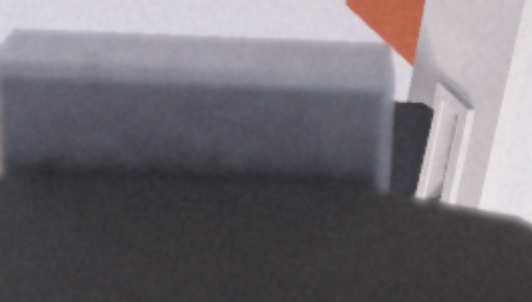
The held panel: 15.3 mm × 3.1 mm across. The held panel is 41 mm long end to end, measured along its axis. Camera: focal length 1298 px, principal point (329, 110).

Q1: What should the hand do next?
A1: Tilt the held panel's back end 10° toward the bottom of the picture and 2° away from the viewer, pivoting on its tip. Turn it 11° clockwise, as seen from its back end. Move the held panel 0.8 mm toward the viewer. Then slide it straight in.
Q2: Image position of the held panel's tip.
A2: (418, 158)
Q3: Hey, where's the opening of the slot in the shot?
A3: (439, 158)
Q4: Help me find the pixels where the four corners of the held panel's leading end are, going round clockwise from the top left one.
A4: (424, 103), (435, 109), (412, 213), (401, 205)
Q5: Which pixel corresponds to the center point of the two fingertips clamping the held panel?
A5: (272, 144)
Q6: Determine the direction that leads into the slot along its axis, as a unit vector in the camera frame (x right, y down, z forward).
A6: [0.88, -0.12, 0.45]
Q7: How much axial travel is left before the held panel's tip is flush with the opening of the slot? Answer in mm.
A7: 2.9 mm
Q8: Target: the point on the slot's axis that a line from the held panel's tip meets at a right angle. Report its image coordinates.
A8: (421, 161)
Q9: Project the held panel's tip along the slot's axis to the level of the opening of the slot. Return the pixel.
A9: (436, 155)
